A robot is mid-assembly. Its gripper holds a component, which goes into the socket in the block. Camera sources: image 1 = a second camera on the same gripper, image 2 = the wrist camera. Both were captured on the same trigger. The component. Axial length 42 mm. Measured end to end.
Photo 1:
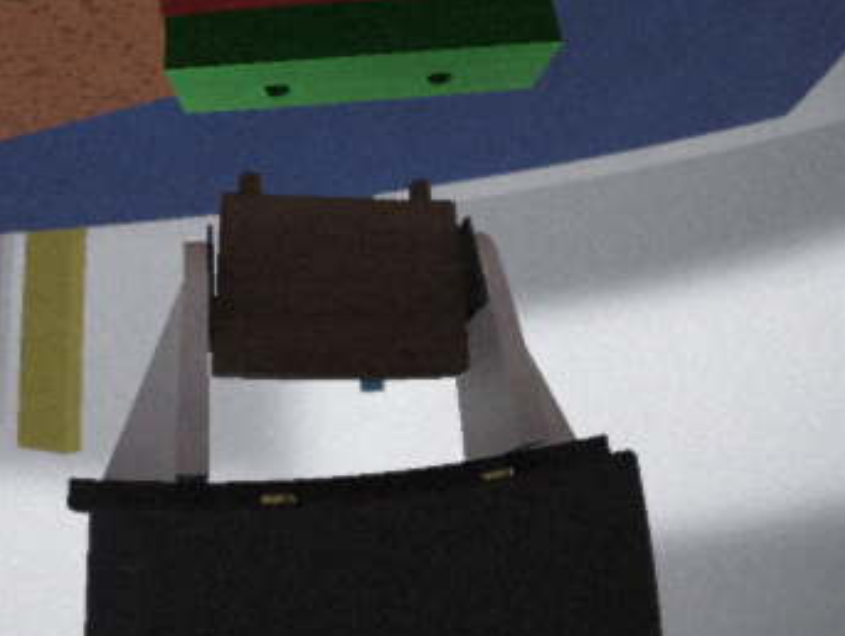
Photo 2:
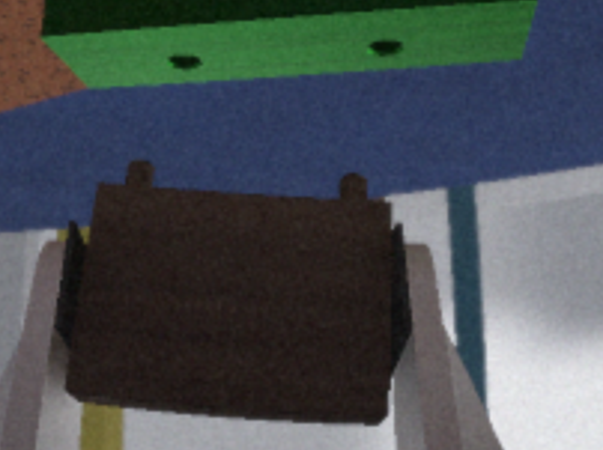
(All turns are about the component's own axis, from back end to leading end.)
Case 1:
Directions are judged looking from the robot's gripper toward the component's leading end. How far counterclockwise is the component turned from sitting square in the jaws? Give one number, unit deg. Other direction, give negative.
0
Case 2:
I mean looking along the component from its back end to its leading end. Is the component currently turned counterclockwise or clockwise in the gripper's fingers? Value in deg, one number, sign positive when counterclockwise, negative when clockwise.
0
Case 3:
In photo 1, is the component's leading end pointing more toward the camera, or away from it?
Away
